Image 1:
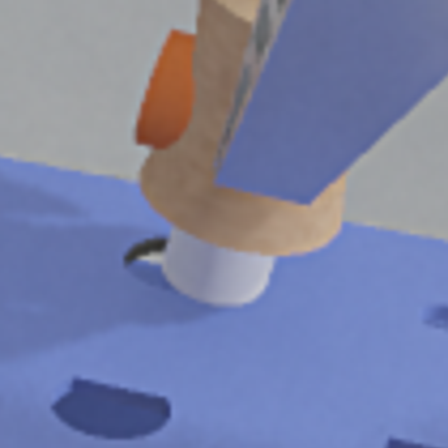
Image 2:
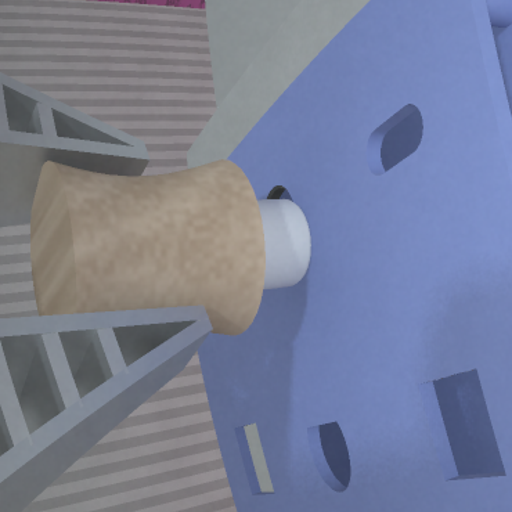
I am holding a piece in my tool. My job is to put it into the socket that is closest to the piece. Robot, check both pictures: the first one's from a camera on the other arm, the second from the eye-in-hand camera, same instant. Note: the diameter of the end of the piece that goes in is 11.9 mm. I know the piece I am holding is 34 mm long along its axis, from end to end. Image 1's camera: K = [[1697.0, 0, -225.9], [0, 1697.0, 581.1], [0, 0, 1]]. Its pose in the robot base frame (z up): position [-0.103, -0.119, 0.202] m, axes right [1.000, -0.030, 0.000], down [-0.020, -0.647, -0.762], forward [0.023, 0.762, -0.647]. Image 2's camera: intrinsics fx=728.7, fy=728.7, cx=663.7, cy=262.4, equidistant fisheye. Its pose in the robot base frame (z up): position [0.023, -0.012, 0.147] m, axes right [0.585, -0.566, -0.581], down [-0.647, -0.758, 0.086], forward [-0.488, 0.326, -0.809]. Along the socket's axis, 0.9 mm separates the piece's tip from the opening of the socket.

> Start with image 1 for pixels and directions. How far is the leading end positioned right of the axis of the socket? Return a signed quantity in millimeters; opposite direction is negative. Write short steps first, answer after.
Leading end at (212, 276), socket at (180, 263)
Gap along the axis ≈ 0.9 mm
Pushed straight in, it lands at (210, 283)
Its miss has a component of 33.4 px right
Scale that way ≈ 8.9 px/mm
Offset = 33.4 / 8.9 = 3.8 mm
Final answer: 3.8
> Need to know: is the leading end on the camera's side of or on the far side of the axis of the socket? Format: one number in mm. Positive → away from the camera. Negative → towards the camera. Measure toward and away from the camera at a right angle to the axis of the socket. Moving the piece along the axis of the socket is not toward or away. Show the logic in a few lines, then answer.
Image 1: leading end at (212, 276), socket at (180, 263)
Image 2: leading end at (288, 242), socket at (279, 230)
Let g be the gap along the axis, d the offset away from image 1's camera, and s the offset to the right in image 1
s ≈ 3.8 mm
In image 1 it looks -0.9 mm out along the axis: 0.88 g + 0.48 d - 0.01 s = -0.9
In image 2 it looks 1.7 mm across the axis (down is positive): -0.92 d - 0.4 s = 1.7
Solving: g = 0.9 mm, d = -3.5 mm
Final answer: -3.5
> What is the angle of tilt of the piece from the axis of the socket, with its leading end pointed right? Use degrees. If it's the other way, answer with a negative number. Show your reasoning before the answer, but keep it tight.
Leading end at (212, 276)
10 mm back along its center line: (238, 200)
If it were straight, that would be at (227, 196)
The difference has a component of 11.6 px right
At about 9.36 px/mm, that's 11.6 / 9.36 = 1.2 mm
Its tail end leans asin(1.2 / 10) = 7° that way, so its leading end points left
Final answer: -7
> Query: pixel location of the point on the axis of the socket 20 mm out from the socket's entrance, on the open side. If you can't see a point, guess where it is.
(208, 100)
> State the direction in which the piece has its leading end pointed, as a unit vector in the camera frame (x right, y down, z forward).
[-0.11, 0.70, 0.70]
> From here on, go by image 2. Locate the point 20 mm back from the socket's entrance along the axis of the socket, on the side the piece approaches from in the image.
(148, 240)
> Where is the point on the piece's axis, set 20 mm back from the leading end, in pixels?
(157, 253)
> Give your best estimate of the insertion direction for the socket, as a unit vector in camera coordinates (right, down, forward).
[0.58, -0.09, 0.81]
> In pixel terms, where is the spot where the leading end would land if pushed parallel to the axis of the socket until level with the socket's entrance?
(294, 242)
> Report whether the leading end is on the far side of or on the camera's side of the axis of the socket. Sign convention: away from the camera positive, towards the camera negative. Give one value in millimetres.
-4.8
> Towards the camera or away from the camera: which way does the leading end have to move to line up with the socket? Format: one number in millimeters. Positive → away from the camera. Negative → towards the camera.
4.8
